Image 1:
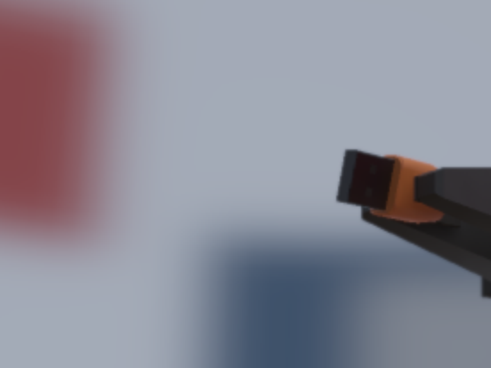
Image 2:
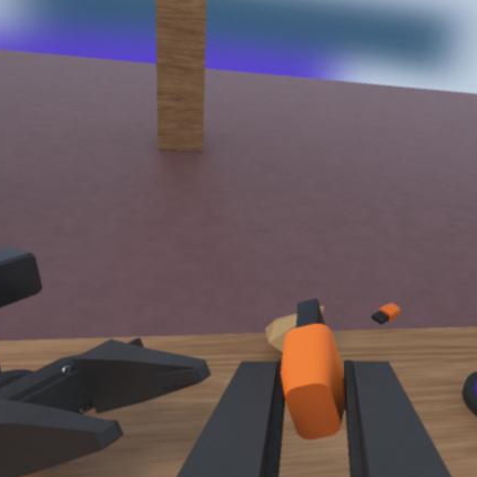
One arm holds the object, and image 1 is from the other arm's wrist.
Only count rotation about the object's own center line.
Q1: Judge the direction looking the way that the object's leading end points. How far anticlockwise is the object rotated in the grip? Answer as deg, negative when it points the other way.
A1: 15
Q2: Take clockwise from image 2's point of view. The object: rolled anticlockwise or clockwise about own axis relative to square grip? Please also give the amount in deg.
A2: Anticlockwise, 15°
